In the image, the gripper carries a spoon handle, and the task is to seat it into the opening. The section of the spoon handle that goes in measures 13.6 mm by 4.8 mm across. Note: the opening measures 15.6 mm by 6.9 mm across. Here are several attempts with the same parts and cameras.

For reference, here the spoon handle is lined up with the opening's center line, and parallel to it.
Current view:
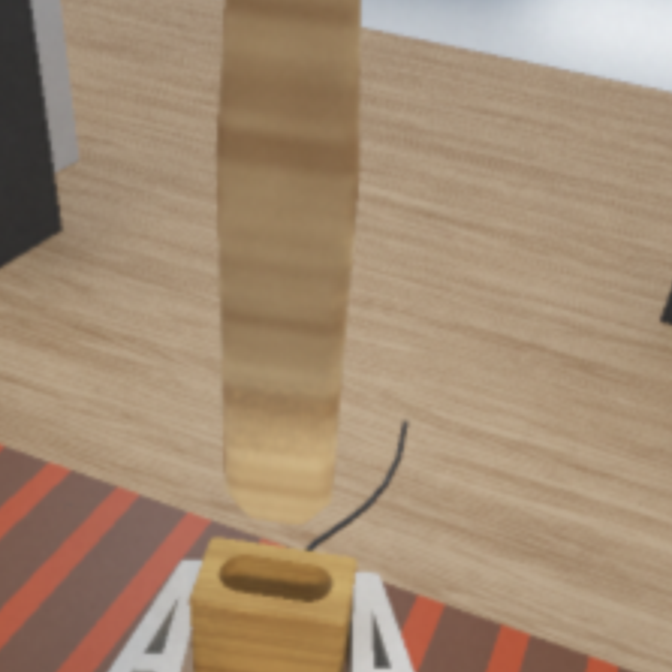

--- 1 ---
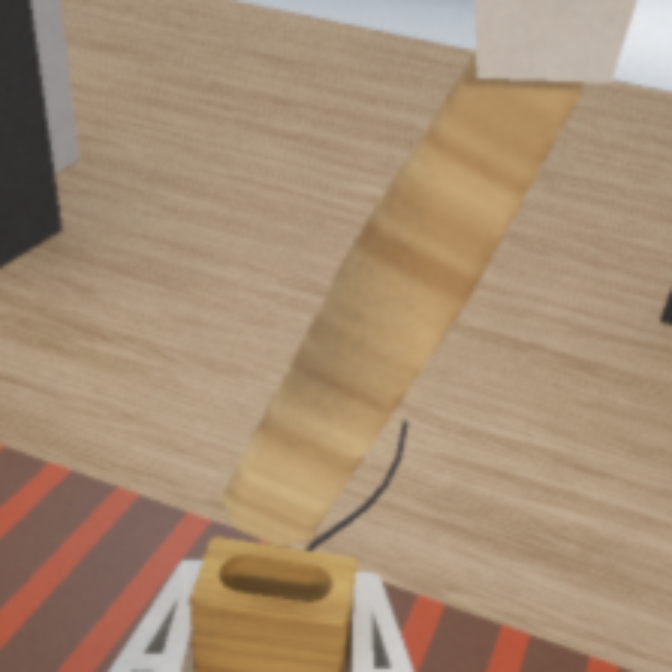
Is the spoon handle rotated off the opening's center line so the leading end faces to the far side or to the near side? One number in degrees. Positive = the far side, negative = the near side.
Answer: +5.3
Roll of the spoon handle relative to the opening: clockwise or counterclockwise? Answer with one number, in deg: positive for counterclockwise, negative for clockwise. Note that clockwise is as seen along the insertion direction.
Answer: -1.2
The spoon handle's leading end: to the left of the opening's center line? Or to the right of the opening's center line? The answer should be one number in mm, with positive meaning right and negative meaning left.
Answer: -2.5
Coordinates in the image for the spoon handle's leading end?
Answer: (258, 530)
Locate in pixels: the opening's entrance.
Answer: (275, 577)
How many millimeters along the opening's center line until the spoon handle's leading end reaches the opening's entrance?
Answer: 4.2 mm

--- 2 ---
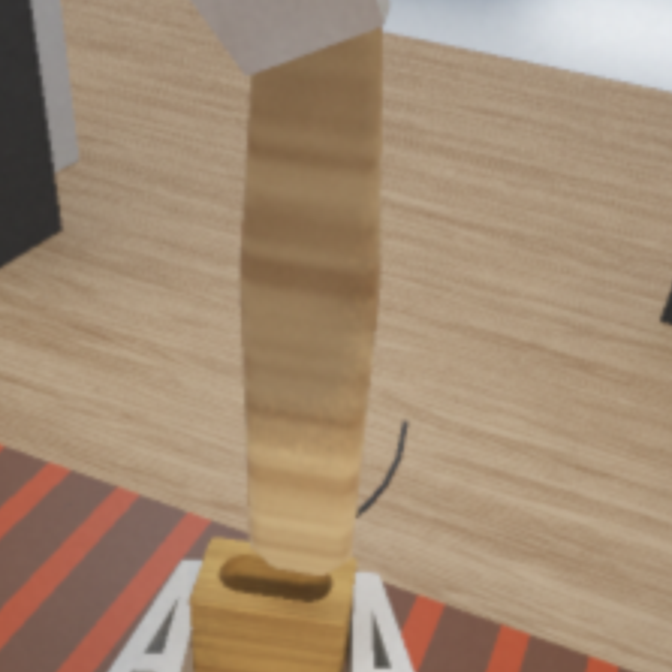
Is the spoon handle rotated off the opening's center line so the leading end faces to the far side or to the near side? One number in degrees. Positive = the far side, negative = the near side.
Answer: +6.7
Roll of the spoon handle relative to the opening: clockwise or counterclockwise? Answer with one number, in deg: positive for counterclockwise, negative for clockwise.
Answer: -1.8
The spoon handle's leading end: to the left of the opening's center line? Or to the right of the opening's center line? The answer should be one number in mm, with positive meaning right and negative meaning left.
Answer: +3.2
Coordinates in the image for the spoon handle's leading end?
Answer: (300, 563)
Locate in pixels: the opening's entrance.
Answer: (275, 577)
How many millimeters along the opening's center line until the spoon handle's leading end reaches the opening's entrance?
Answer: 3.5 mm

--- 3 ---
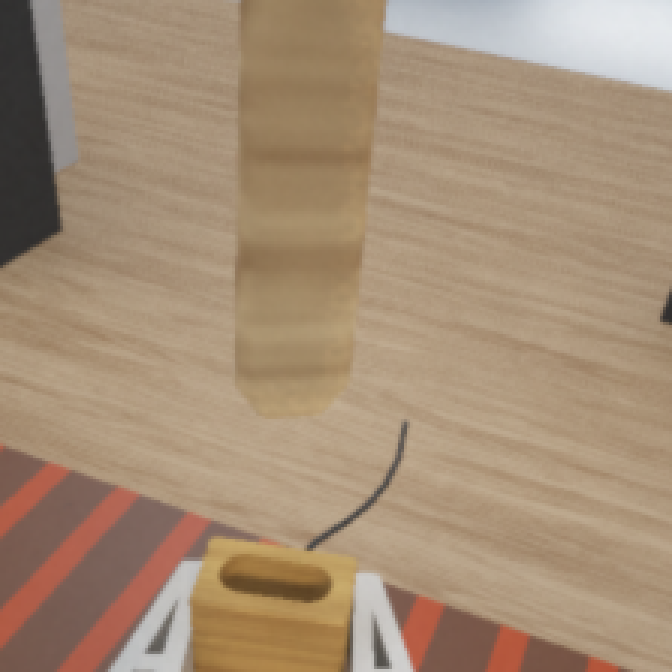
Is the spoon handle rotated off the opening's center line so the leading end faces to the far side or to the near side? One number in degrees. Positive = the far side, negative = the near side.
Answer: -7.8
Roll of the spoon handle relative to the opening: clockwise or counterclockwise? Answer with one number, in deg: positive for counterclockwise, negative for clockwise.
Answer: +23.4
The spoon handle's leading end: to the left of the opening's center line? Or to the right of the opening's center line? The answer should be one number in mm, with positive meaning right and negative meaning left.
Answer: +1.2
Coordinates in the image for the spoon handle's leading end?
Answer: (291, 410)
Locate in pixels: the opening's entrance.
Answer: (275, 577)
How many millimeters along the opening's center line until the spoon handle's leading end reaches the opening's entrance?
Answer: 27.5 mm

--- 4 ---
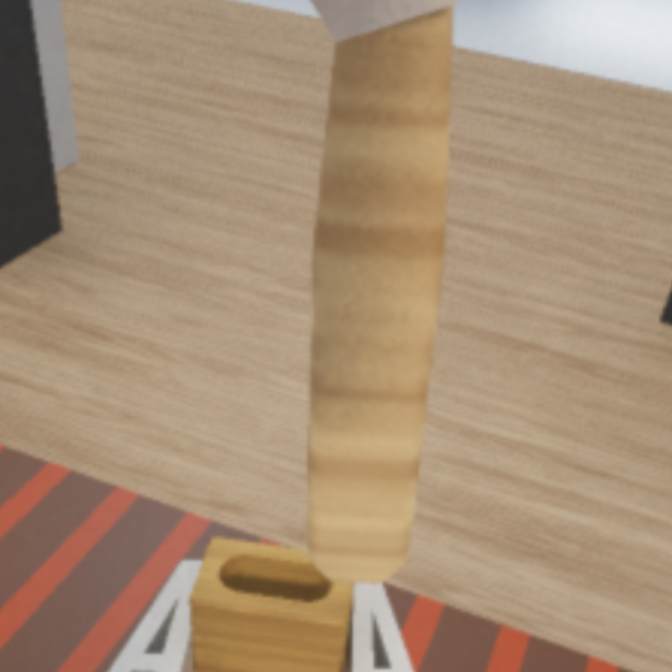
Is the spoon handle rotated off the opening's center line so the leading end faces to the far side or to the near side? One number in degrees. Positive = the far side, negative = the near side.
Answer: -4.4
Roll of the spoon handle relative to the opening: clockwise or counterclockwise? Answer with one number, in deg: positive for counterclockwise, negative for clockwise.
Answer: +5.0
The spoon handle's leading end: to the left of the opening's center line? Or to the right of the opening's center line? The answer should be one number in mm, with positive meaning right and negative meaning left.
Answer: +10.6
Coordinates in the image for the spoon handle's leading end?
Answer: (355, 575)
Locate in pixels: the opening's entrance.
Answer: (275, 577)
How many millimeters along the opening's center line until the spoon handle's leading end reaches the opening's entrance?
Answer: 3.3 mm

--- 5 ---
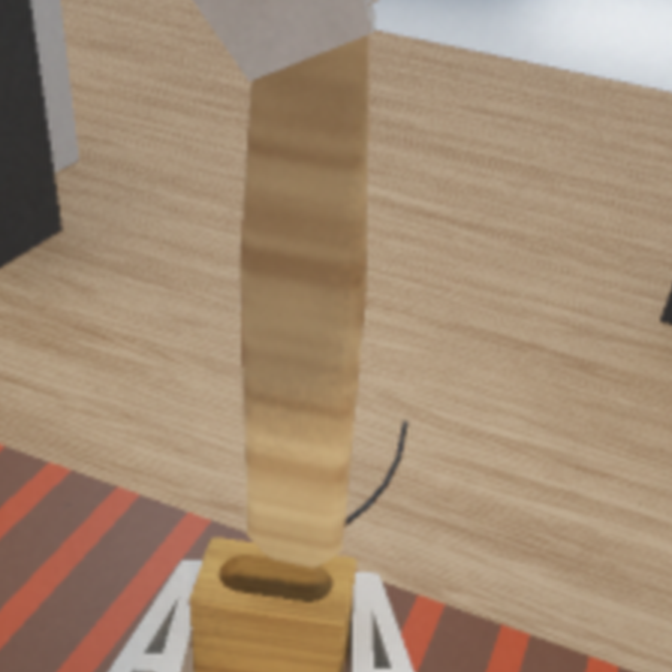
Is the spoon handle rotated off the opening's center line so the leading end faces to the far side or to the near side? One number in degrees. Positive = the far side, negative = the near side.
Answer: +3.5
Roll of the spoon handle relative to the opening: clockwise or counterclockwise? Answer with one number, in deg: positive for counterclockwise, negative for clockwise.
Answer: -5.0
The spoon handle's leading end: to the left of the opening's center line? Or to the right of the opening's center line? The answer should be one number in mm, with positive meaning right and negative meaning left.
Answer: +2.4
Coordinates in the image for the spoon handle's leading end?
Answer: (294, 555)
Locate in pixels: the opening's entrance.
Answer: (275, 577)
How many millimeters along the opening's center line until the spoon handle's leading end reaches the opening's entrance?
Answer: 0.3 mm

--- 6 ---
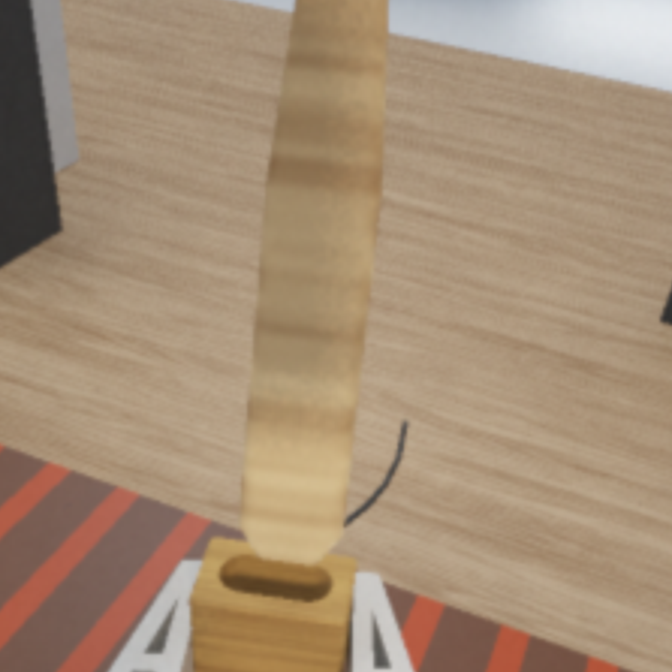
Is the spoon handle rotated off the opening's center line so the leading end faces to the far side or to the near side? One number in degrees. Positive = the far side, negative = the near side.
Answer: -24.3
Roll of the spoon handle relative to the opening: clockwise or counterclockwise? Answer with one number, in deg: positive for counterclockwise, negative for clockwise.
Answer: +0.2
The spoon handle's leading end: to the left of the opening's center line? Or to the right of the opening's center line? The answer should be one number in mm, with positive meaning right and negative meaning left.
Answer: +1.4
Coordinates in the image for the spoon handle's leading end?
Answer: (287, 557)
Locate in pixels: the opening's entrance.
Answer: (275, 577)
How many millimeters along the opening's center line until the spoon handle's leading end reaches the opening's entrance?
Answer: 6.6 mm

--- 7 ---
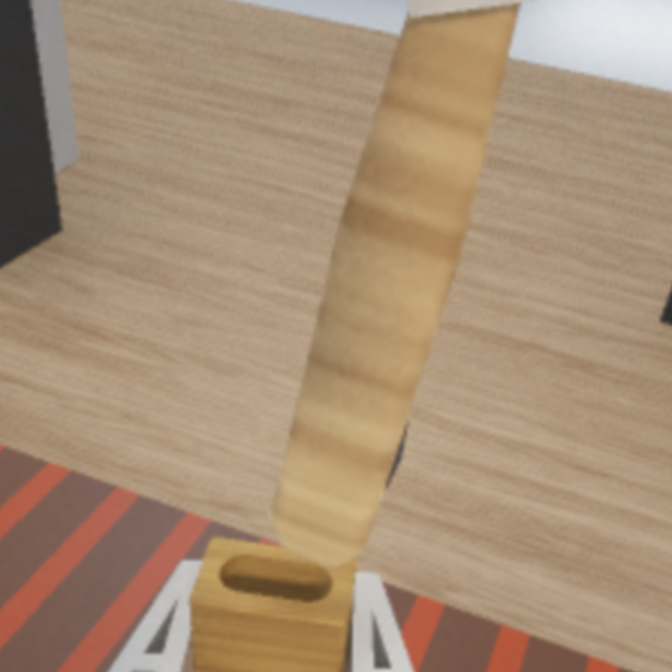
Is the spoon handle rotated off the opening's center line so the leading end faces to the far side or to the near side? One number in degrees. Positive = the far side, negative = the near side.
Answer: -5.0
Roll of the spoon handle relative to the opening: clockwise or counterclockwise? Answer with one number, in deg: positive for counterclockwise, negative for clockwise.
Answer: -10.4
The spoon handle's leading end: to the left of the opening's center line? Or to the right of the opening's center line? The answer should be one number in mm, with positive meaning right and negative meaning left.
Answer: +4.6
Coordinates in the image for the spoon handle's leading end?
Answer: (311, 553)
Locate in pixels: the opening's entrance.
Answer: (275, 577)
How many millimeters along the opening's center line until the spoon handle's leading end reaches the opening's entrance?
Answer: 3.2 mm
